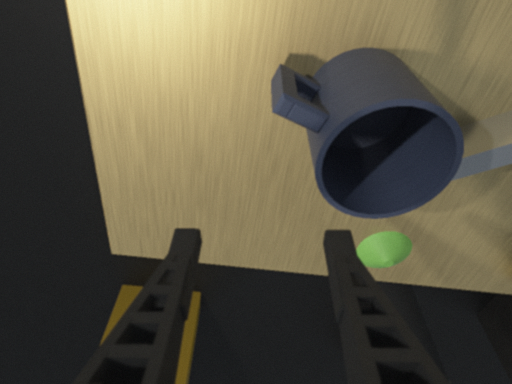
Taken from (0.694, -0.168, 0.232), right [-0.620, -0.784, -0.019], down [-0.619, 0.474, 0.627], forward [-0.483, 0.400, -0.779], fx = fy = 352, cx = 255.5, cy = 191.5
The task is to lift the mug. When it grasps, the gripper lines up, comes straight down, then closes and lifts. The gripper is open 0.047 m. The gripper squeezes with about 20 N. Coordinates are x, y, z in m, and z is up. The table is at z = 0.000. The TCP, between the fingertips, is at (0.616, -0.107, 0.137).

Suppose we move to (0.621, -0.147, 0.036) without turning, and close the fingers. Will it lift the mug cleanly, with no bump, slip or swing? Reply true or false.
false

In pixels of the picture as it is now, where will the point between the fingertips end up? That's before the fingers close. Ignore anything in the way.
(314, 69)

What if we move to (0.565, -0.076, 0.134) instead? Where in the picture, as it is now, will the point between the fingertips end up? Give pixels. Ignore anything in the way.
(275, 315)

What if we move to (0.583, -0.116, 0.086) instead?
(313, 193)
